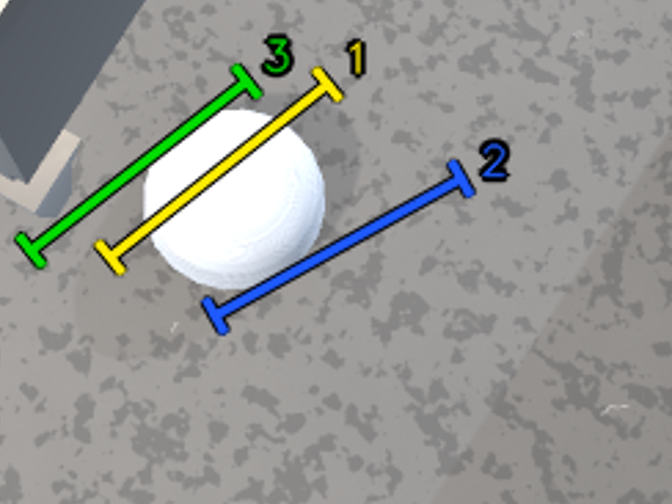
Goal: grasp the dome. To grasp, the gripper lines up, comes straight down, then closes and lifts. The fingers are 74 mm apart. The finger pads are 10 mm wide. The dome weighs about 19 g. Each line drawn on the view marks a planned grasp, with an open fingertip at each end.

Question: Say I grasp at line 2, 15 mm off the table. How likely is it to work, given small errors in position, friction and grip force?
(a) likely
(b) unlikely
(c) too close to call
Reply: b
